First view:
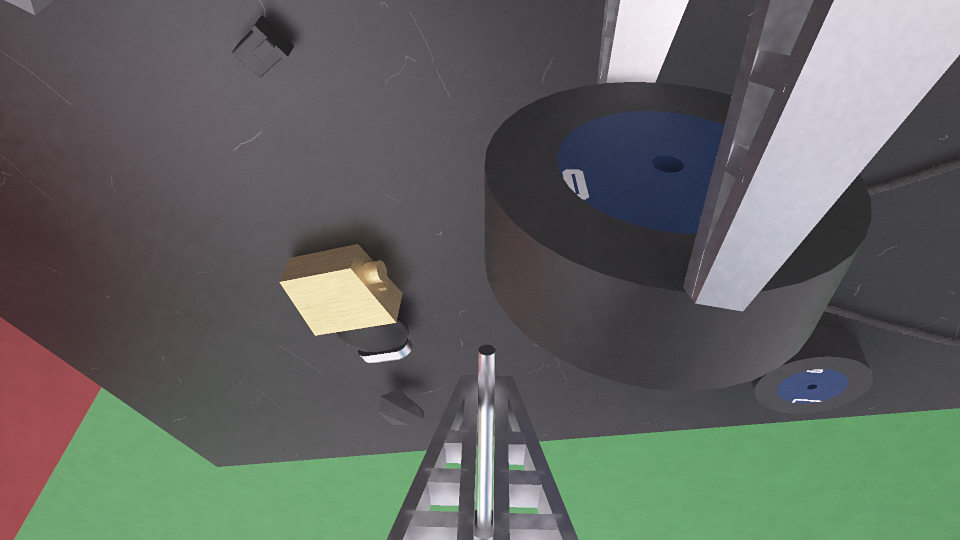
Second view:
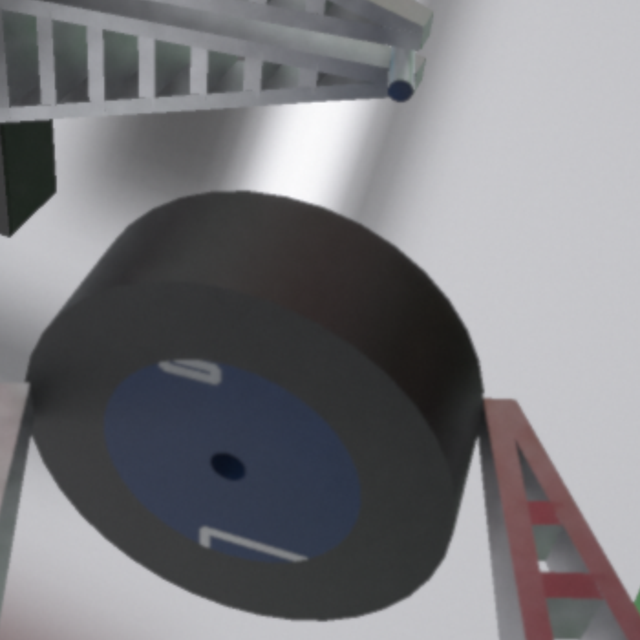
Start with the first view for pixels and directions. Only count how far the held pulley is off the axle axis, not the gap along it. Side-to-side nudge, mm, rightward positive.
-26.5 mm
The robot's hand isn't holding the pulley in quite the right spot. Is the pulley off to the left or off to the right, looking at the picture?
It's off to the right.
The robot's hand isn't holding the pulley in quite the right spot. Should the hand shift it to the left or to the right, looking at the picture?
It should shift it to the left.
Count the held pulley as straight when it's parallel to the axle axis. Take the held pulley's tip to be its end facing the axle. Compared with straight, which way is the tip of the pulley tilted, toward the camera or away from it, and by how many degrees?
Away from the camera, 11°
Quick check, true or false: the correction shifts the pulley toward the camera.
False
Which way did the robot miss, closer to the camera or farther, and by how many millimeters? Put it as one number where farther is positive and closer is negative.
-7.4 mm
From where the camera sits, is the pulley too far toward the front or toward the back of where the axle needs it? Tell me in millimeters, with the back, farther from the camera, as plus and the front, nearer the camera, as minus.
-7.4 mm
